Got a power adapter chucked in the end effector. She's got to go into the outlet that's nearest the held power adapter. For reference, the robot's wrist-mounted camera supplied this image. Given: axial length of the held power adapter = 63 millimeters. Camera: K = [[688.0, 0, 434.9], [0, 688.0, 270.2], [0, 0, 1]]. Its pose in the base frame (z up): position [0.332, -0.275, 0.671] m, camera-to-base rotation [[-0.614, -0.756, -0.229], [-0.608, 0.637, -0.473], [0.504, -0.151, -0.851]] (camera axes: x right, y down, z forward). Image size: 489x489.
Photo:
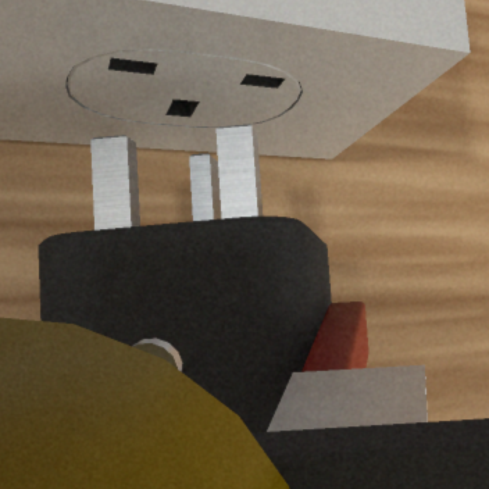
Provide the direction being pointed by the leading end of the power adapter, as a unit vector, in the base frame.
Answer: [0.78, -0.62, 0.02]
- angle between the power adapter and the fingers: 70°
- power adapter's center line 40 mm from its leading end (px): (205, 355)
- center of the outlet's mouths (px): (189, 94)
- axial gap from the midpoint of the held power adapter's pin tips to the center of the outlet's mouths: 8.6 mm
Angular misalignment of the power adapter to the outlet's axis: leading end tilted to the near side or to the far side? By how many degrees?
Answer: near side, 1°
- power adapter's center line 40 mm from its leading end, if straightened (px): (206, 355)
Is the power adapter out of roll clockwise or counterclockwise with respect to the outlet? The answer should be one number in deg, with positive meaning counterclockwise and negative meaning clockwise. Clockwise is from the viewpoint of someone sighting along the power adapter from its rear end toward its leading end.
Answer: 30
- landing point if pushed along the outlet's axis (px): (190, 105)
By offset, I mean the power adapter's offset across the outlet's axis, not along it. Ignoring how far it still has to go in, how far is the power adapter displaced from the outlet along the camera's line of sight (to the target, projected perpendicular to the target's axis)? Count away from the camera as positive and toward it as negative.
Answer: +5.5 mm
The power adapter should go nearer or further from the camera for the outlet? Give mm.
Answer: Nearer, 5.5 mm.
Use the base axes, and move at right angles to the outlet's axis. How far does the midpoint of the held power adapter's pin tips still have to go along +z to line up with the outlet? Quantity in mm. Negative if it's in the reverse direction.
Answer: 5.4
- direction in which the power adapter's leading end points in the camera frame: [-0.09, -0.99, 0.10]
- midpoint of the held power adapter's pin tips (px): (193, 148)
